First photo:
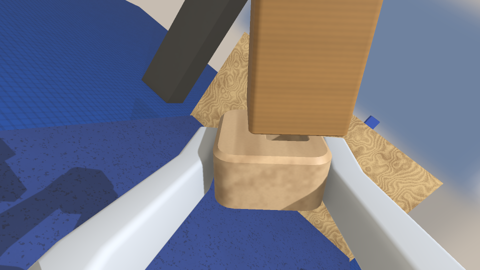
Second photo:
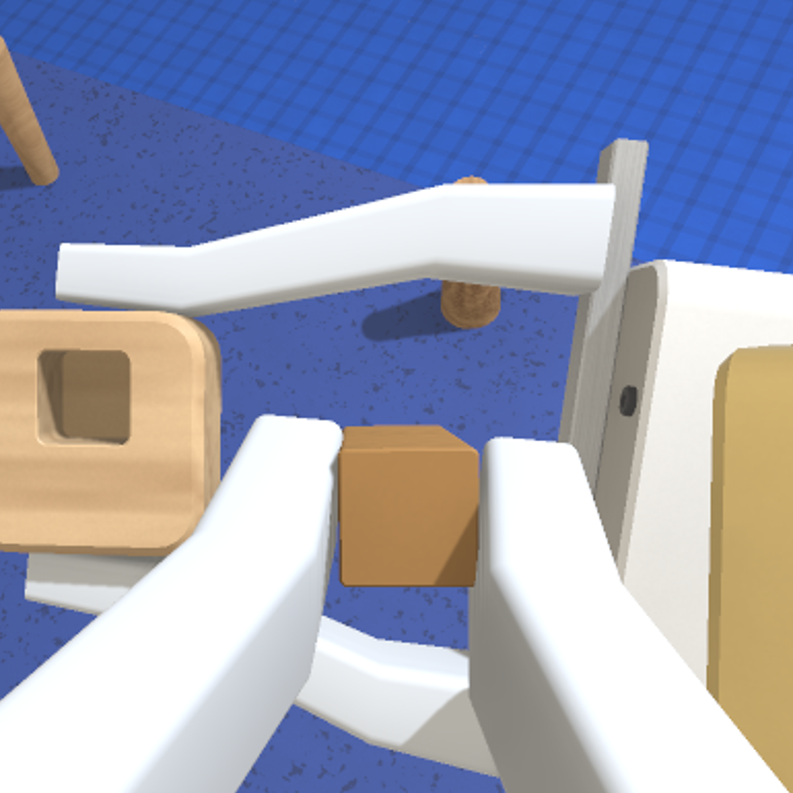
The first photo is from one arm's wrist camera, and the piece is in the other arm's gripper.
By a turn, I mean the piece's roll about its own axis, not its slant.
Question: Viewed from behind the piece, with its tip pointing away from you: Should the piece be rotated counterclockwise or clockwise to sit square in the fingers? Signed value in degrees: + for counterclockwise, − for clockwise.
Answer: -6
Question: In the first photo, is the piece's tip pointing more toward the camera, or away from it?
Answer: away
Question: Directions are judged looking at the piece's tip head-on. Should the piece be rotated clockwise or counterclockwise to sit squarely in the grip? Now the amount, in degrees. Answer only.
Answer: counterclockwise, 6°
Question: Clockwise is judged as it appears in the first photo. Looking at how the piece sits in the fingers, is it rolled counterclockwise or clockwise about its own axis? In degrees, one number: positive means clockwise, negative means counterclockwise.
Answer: -6
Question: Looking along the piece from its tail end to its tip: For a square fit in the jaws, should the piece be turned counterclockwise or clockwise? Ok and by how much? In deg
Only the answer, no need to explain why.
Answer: clockwise, 6°
